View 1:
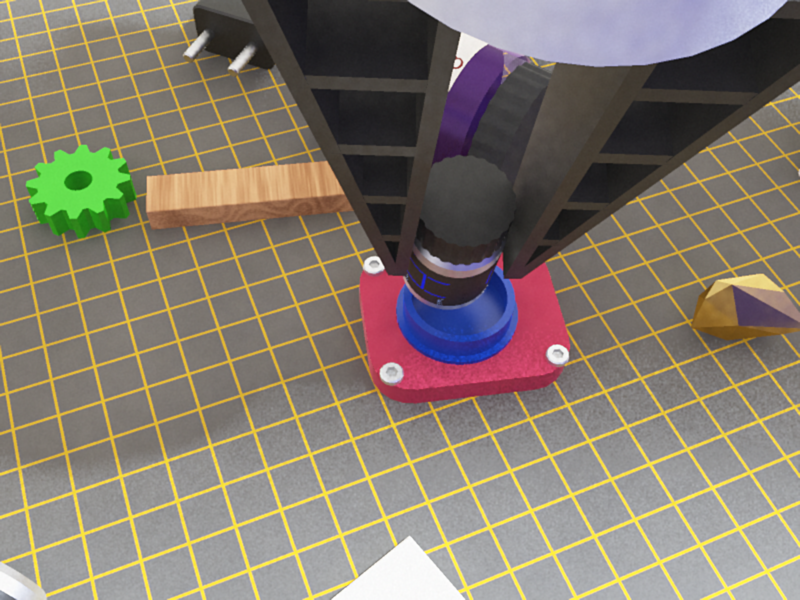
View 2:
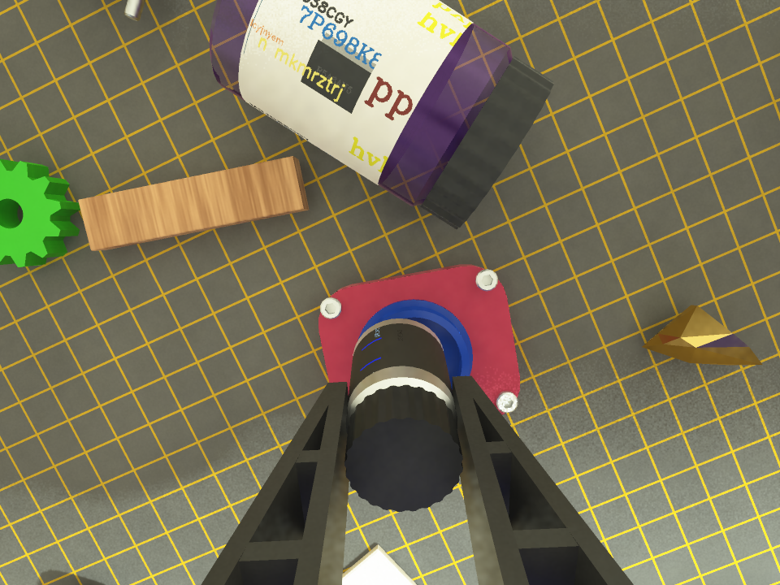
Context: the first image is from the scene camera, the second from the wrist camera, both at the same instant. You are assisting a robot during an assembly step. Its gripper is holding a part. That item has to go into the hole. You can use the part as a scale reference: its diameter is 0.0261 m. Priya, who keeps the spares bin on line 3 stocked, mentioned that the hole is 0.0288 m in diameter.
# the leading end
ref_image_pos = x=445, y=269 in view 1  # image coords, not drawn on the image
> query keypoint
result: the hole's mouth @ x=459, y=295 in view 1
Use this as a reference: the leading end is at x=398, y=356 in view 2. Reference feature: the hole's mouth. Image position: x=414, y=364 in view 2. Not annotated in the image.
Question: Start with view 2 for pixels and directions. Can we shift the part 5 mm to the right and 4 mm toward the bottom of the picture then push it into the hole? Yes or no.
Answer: No. Tilt the part's tail end 2° to the left and 16° toward the top of the picture, pivoting on its leading end. Then make that move, and guide it straight in.
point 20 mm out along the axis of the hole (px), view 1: x=465, y=252
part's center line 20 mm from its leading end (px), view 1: x=453, y=242
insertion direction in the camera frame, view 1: [-0.03, 0.58, 0.81]
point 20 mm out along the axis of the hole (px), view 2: x=415, y=383
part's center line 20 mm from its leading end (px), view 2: x=400, y=395
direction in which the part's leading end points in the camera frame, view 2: [-0.01, -0.39, 0.92]
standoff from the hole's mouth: 7 mm
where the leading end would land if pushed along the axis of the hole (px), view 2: x=398, y=350
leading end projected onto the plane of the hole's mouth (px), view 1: x=443, y=283

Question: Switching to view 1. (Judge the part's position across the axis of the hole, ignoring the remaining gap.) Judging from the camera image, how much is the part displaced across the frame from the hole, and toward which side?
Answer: 5 mm toward the left

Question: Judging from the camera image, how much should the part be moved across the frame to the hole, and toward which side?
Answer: 5 mm toward the right
